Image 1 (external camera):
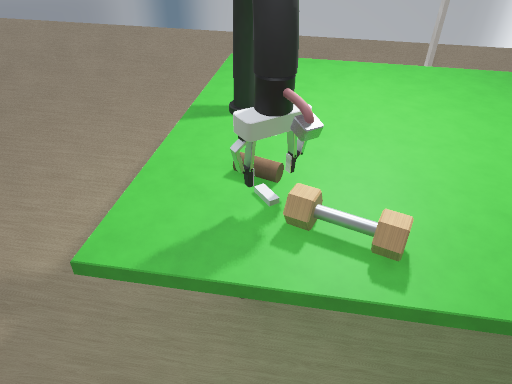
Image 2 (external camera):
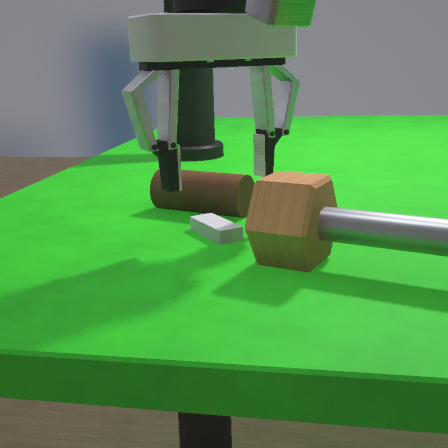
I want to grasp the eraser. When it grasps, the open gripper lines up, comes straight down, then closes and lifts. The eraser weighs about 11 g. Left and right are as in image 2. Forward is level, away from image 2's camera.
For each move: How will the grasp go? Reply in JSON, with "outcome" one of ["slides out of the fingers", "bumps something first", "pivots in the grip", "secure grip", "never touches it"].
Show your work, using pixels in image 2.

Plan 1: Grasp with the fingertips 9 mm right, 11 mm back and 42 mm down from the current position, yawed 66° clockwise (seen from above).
Open fingertips: [194, 228] and [273, 241]
Their height above the table: 4 mm
Way in: a finger hits the dumbbell at [278, 171].
Answer: {"outcome": "bumps something first"}
